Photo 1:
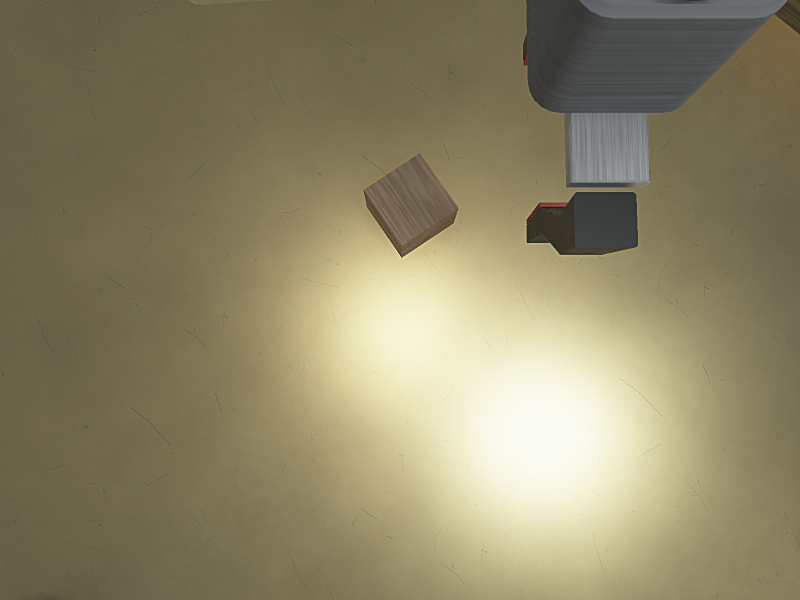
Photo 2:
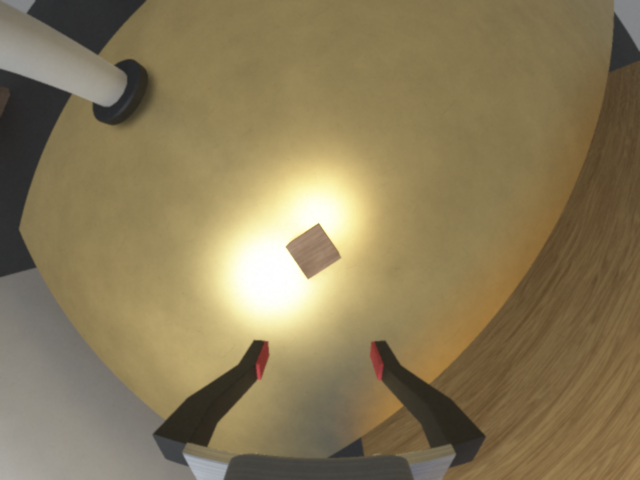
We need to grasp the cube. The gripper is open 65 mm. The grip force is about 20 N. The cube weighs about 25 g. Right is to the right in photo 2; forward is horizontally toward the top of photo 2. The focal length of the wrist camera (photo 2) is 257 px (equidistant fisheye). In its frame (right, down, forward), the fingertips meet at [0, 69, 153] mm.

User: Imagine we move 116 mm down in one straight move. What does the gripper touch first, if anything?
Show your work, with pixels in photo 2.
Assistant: Path of the gripper's tip: [319, 349] to [320, 293]
Height above the table: 104 mm to -12 mm
After 104 mm, a finger hits the table at [353, 291].
Answer: The table

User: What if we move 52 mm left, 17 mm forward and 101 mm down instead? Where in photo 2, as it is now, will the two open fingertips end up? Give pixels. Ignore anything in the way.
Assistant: [237, 280] and [300, 281]

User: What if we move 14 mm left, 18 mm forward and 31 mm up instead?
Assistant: [229, 346] and [356, 350]

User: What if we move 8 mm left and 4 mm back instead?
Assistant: [258, 352] and [358, 354]

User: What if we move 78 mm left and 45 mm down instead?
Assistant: [192, 313] and [263, 319]
